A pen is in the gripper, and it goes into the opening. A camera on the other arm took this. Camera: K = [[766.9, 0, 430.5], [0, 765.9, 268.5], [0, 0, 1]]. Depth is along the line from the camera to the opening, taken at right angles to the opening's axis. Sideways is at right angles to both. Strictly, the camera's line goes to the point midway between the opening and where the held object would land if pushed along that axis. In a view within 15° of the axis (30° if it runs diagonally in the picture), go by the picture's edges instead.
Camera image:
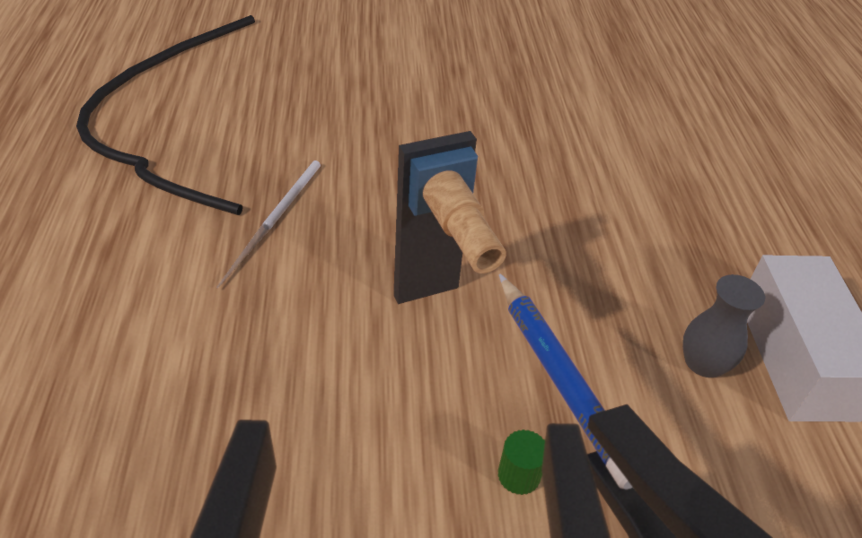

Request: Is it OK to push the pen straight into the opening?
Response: Yes. It's lined up and straight, so guide it straight in.
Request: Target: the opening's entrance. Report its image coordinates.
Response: (489, 259)
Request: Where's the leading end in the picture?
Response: (500, 274)
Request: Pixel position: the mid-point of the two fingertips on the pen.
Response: (605, 436)
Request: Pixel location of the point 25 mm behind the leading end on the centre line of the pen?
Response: (528, 318)
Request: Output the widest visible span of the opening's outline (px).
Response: 28
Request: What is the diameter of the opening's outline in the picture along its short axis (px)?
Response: 17
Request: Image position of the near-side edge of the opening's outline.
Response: (484, 252)
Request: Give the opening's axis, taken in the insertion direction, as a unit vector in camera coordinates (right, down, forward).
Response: [-0.38, -0.68, 0.63]
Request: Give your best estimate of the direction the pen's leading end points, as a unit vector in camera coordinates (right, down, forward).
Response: [-0.38, -0.67, 0.64]
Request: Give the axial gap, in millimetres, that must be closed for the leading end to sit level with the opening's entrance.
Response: 9.2 mm
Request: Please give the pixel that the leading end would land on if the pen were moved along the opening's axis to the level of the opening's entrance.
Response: (490, 259)
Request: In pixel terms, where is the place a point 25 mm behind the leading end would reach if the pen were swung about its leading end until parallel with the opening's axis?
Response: (528, 319)
